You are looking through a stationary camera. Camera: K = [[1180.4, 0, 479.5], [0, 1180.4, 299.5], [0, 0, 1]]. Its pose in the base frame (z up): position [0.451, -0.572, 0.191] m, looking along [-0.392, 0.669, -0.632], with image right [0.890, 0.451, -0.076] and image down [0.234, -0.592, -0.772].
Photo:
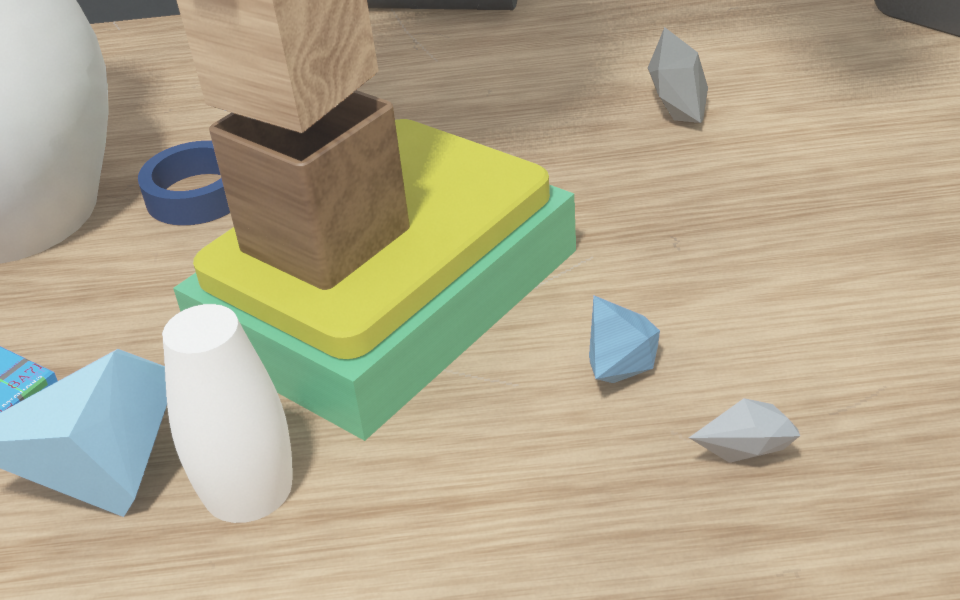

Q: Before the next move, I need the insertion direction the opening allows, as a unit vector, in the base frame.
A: [0.00, 0.00, -1.00]

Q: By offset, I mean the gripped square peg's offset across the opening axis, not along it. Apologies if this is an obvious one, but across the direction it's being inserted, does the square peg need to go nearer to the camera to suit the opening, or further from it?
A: nearer

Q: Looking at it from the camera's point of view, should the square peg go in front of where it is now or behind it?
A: front

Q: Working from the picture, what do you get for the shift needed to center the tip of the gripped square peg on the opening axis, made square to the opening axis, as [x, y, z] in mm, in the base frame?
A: [0.9, -0.2, 0.0]

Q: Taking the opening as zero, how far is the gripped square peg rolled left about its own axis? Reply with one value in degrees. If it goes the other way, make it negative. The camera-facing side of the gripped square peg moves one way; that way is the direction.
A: -5

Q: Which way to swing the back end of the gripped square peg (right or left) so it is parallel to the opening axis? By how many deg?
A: right, 1°

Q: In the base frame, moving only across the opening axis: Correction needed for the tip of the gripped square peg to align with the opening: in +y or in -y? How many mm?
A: -y, 0.2 mm

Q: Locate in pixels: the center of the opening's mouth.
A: [301, 115]

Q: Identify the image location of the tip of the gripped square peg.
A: [293, 92]

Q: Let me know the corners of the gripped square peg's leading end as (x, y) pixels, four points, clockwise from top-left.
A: [214, 107], [286, 55], [371, 77], [302, 133]

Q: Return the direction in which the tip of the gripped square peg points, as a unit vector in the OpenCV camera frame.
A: [0.09, 0.76, 0.65]

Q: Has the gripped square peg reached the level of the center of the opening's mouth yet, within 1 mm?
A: no

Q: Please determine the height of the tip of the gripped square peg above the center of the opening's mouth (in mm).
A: 5.4 mm

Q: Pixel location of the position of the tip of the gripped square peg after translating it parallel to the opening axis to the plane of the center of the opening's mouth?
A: [298, 113]

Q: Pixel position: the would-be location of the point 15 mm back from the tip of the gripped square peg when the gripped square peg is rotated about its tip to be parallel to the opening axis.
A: [281, 29]
